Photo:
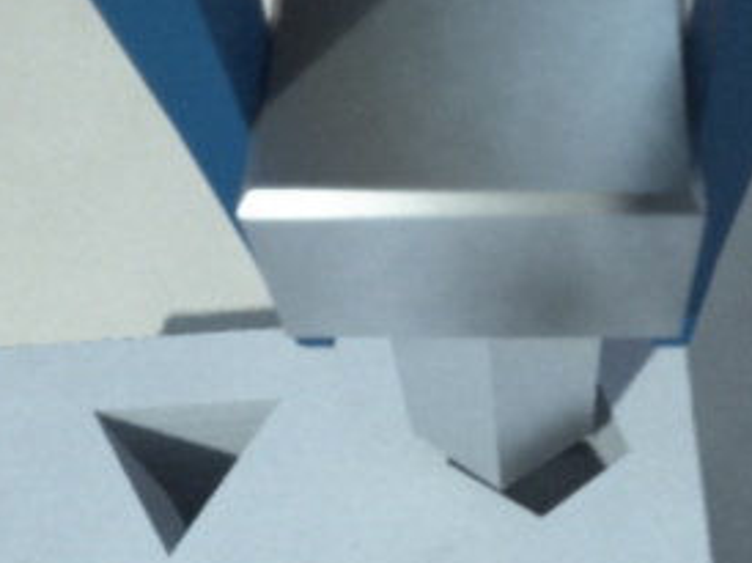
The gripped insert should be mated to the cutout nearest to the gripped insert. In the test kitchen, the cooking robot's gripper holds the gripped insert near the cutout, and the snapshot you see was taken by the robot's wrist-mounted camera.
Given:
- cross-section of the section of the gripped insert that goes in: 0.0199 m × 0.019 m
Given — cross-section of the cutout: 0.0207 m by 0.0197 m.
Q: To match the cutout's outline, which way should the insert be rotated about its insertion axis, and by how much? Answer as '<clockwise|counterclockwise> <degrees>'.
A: counterclockwise 3
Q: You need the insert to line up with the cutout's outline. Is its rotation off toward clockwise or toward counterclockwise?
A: It's off toward clockwise.
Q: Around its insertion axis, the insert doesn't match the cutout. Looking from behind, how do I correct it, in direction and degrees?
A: Counter-clockwise by 3°
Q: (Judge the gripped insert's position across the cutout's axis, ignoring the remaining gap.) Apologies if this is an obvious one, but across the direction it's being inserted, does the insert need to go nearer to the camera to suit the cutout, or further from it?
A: nearer
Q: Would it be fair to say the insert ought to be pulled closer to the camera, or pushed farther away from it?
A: pulled
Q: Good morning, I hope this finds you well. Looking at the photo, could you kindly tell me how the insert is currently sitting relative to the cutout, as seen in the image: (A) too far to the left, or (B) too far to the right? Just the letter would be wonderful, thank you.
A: A
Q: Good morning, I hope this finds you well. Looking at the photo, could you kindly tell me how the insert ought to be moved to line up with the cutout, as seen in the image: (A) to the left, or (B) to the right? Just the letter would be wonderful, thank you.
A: B
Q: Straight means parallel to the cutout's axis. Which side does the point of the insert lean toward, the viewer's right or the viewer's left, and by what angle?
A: The viewer's left, 3°
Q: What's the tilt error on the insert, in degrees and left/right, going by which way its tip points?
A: 3° left
